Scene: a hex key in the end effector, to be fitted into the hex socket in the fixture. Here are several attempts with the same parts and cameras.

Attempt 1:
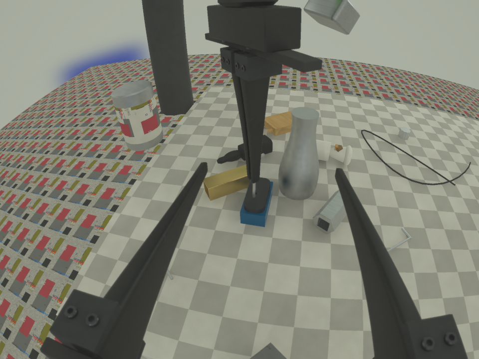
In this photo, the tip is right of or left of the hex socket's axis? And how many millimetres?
Left, 1.2 mm
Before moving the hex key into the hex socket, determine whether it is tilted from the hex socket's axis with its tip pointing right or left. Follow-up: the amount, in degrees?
Left, 1.3 deg
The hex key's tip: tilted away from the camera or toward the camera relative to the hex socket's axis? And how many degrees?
Toward, 3.5 deg
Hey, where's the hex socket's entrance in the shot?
[255, 193]

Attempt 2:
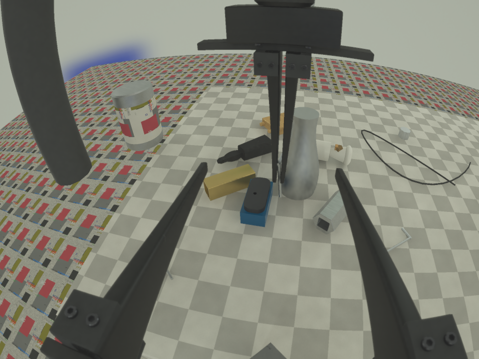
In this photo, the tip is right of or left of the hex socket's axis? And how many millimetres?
Right, 26.2 mm
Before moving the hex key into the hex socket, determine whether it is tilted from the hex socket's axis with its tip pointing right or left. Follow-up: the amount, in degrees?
Right, 5.3 deg
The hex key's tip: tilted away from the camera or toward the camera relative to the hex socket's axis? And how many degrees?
Away, 0.5 deg
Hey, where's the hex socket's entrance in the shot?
[255, 193]

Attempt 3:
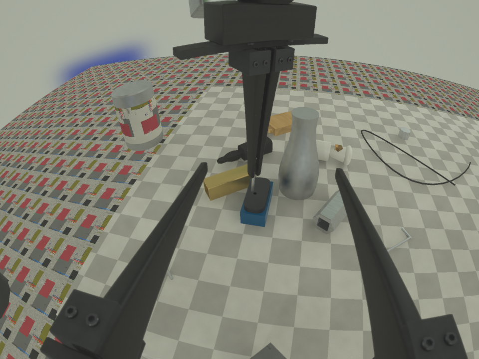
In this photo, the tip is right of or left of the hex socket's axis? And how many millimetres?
Left, 2.7 mm
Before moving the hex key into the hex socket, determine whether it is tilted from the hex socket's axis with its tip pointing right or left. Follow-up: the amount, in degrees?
Left, 3.6 deg
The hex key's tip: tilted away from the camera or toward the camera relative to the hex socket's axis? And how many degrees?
Away, 1.3 deg
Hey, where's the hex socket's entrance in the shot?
[255, 193]

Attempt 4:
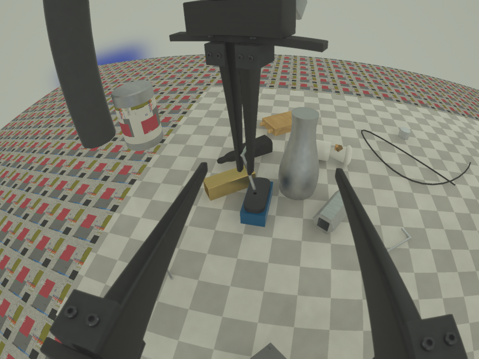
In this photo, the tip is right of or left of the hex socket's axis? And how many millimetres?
Left, 0.4 mm
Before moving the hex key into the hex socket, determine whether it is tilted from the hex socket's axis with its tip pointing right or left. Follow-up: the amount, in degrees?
Right, 14.4 deg
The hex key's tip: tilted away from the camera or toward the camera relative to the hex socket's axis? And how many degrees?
Toward, 3.6 deg
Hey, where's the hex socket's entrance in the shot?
[255, 193]

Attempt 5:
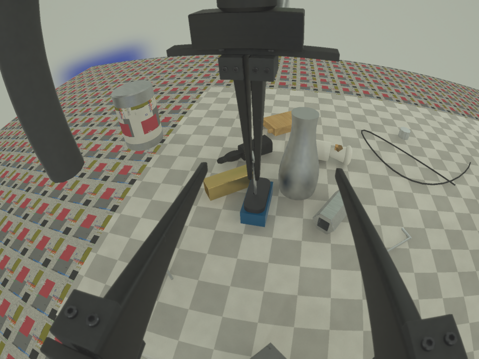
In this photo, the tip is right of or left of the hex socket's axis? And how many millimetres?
Right, 0.7 mm
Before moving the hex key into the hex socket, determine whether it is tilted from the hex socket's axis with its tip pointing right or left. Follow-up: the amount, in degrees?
Right, 2.2 deg
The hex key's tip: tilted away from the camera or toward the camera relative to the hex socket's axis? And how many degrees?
Toward, 0.5 deg
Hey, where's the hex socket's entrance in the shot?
[255, 193]
